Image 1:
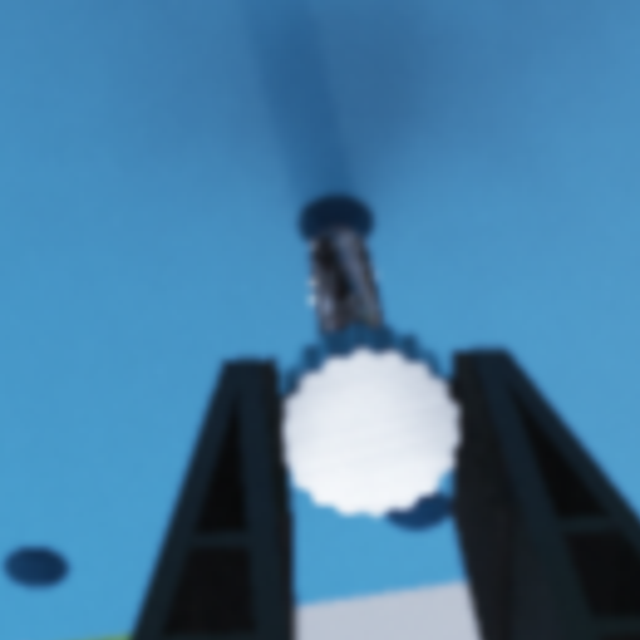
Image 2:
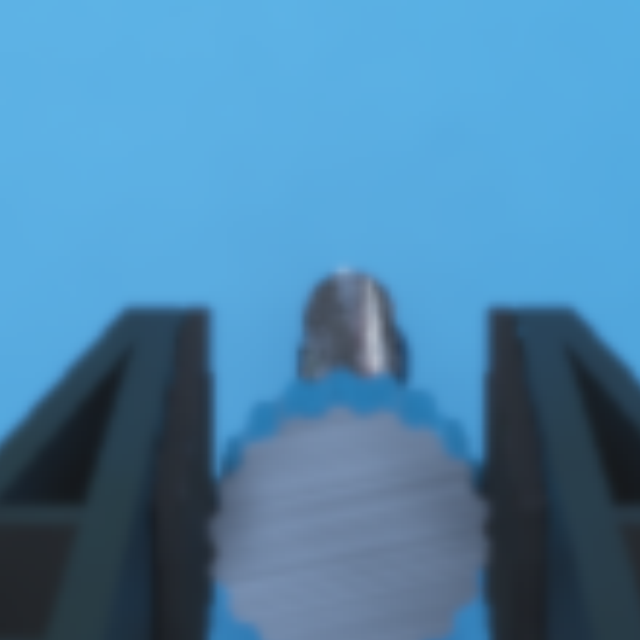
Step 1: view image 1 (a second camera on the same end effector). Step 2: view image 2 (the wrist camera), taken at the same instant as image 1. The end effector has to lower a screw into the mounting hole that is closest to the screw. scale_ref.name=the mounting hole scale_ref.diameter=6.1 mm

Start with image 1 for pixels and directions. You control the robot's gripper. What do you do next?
Swing the screw's tail end 2.8° to the left and 21.8° away from the viewer, pivoting on its tip. Move the screw 2.6 mm toward the viewer. Then guide it straight in.
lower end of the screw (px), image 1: (339, 256)
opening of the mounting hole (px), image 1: (335, 223)
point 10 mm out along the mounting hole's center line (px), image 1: (339, 314)
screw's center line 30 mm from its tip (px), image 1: (367, 421)
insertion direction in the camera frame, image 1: [0.01, -0.75, 0.66]
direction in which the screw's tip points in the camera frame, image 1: [-0.01, -0.45, 0.89]
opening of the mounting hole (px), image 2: (353, 362)
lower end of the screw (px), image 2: (349, 312)
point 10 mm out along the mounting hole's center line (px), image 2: (361, 350)
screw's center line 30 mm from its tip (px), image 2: (349, 524)
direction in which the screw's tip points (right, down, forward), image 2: [0.00, -0.26, 0.97]
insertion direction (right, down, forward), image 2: [-0.04, 0.12, 0.99]
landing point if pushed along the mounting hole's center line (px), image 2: (348, 314)
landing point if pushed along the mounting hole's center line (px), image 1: (339, 247)
